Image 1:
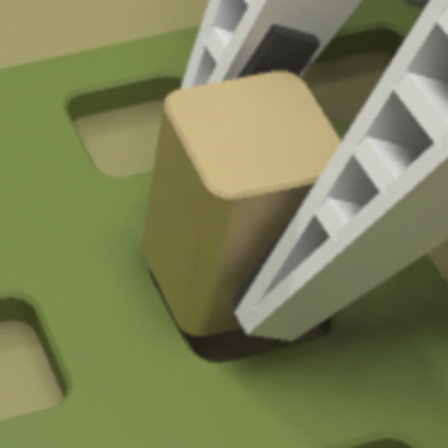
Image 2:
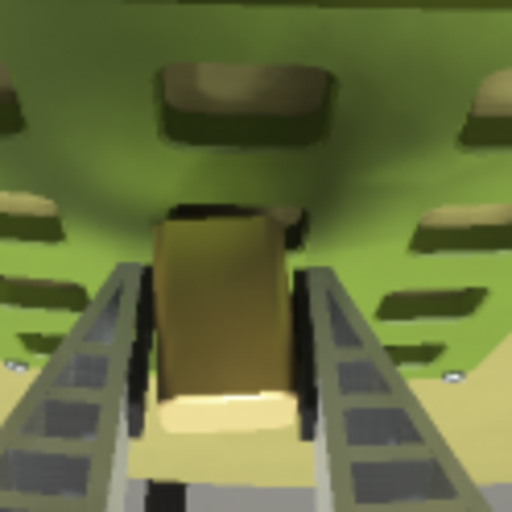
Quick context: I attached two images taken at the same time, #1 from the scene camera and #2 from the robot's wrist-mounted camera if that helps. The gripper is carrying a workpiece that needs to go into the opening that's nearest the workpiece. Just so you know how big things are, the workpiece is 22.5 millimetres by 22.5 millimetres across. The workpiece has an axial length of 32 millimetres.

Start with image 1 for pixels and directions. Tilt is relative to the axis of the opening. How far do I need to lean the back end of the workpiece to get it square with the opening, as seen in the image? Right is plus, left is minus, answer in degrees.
-5°

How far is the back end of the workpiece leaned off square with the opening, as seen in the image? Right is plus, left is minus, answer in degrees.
5°

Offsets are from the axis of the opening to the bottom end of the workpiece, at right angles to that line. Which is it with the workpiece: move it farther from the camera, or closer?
Move it closer to the camera, 2.4 mm.

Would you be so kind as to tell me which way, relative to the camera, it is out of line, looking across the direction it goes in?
Away from the camera

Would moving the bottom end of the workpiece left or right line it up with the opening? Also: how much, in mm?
right, 3.1 mm

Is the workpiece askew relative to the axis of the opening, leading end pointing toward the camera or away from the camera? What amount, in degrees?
away, 3°
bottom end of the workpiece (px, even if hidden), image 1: [223, 273]
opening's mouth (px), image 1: [241, 292]
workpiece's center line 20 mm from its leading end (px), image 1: [243, 188]
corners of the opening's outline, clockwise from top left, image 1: [146, 259], [278, 226], [342, 328], [201, 364]
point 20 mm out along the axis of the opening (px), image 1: [252, 202]
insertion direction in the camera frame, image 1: [0.04, 0.72, 0.69]
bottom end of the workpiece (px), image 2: [217, 243]
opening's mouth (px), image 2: [238, 233]
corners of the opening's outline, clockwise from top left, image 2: [169, 204], [309, 208], [298, 257], [175, 254]
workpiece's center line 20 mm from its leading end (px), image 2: [224, 348]
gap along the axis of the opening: 1.5 mm
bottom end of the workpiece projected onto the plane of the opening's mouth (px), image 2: [218, 236]
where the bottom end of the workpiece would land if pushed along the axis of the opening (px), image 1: [223, 279]

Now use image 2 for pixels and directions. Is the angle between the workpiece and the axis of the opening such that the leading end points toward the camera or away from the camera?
away

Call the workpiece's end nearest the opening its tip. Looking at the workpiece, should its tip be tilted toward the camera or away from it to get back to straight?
toward
